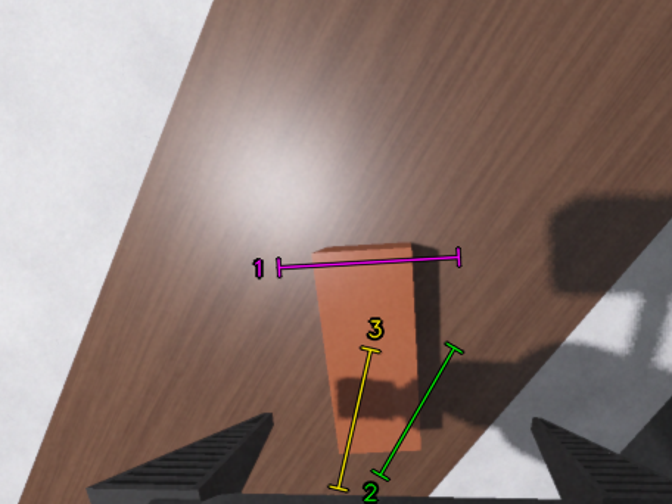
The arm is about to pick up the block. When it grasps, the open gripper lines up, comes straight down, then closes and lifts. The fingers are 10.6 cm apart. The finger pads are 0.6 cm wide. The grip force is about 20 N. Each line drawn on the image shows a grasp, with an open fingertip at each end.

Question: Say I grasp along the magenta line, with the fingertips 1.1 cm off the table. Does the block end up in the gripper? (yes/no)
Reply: yes
